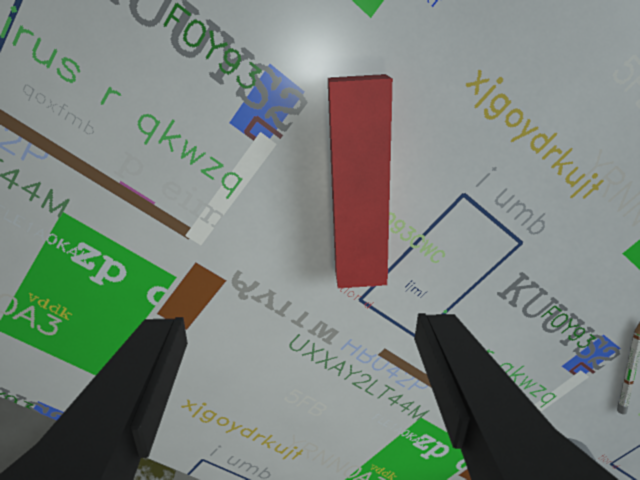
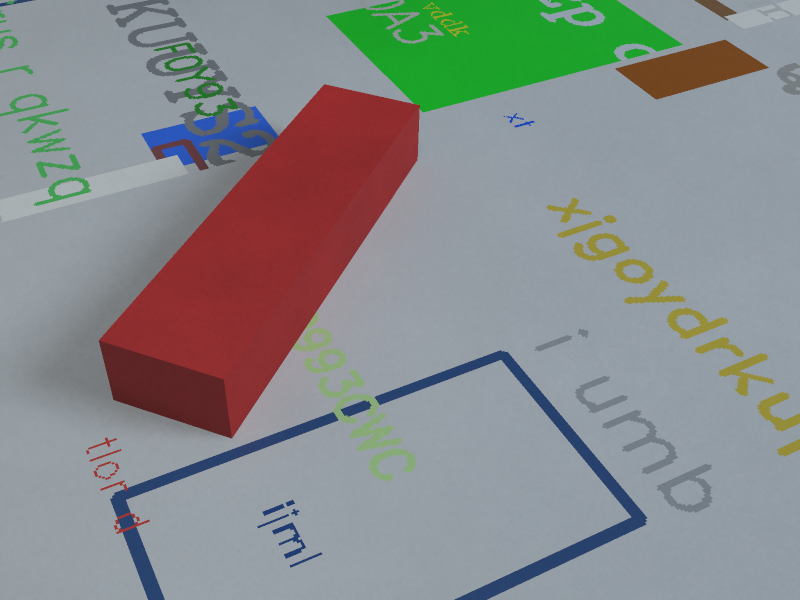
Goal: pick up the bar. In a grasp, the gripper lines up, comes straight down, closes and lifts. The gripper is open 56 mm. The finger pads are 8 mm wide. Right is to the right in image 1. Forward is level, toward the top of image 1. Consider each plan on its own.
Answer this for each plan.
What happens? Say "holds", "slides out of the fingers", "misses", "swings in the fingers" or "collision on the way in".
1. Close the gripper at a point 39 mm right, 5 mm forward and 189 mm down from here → holds
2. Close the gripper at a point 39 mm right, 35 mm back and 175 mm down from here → misses
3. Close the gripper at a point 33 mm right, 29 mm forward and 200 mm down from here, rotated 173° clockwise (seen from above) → holds
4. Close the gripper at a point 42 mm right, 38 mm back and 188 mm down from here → holds
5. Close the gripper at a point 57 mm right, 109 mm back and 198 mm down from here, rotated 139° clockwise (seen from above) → slides out of the fingers
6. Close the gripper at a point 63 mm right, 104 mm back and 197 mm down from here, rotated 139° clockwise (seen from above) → slides out of the fingers
